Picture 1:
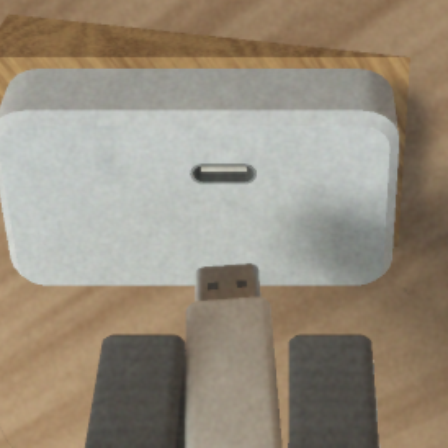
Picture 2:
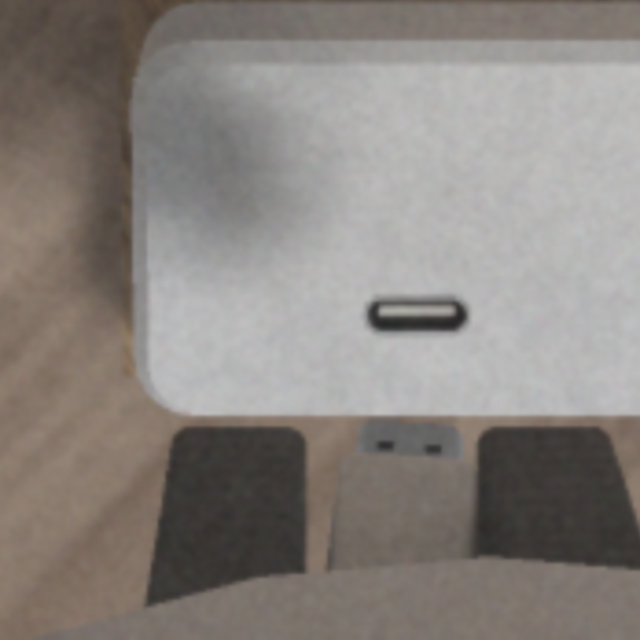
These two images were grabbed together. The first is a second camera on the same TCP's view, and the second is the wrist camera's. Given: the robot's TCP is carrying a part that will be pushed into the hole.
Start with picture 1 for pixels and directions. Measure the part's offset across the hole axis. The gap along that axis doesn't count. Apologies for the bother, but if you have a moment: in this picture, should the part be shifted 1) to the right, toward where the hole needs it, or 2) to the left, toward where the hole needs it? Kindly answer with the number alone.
2

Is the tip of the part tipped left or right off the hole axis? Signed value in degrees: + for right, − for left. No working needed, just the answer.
-5

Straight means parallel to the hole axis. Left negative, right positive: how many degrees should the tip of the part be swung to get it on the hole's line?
5°

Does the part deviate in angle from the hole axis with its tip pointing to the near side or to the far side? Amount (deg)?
Far side, 1 deg
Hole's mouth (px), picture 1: x=223, y=173
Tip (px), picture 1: x=227, y=270
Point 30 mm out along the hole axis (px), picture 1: x=208, y=361
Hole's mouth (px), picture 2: x=417, y=315
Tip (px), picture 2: x=410, y=435
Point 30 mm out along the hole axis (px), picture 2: x=441, y=554
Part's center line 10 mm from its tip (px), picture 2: x=406, y=523
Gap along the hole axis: 1.7 cm
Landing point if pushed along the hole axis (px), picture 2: x=400, y=314
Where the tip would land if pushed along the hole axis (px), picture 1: x=233, y=174

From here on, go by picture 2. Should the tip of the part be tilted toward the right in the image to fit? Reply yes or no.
no

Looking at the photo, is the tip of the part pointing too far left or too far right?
It's pointing too far right.
